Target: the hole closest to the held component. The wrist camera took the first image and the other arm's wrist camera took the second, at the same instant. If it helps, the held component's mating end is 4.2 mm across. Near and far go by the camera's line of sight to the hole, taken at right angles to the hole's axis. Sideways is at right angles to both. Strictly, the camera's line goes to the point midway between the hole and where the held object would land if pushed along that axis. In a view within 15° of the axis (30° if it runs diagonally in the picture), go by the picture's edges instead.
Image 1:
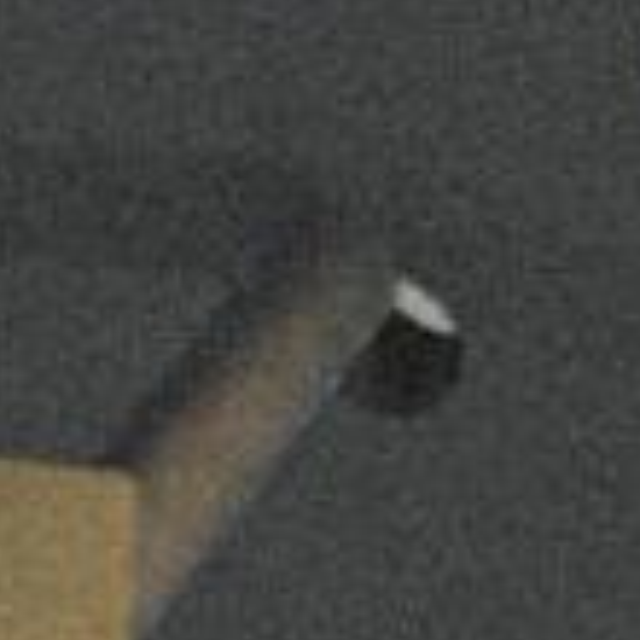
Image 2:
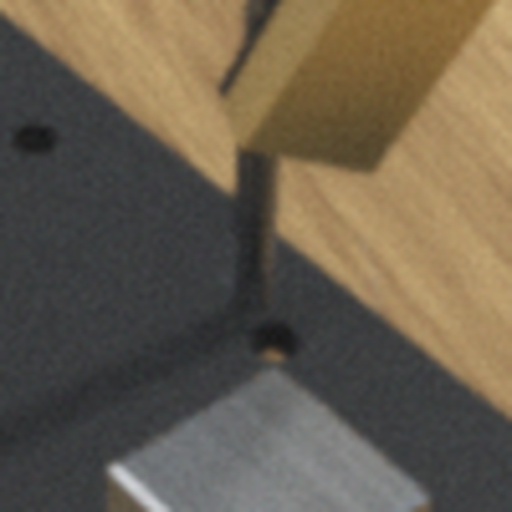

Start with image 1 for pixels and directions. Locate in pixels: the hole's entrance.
(383, 346)
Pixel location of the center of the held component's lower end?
(338, 257)
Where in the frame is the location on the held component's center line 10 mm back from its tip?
(184, 456)
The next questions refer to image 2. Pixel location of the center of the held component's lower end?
(249, 305)
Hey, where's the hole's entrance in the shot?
(274, 340)
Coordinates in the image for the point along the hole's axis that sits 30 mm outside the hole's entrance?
(291, 109)
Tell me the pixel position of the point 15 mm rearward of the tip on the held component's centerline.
(256, 194)
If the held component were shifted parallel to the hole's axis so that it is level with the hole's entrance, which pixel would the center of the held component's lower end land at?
(248, 316)
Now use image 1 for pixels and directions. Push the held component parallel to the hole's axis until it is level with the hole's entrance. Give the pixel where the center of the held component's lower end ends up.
(360, 229)
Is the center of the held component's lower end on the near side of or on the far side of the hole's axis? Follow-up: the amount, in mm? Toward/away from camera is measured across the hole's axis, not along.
near side, 3.0 mm
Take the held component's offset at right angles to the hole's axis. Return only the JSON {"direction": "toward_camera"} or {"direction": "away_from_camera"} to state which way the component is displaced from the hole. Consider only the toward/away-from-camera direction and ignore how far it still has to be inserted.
{"direction": "toward_camera"}
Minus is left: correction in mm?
2.6 mm
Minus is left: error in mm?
-2.6 mm
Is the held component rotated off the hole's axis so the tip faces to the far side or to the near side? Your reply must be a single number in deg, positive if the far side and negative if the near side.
0.0
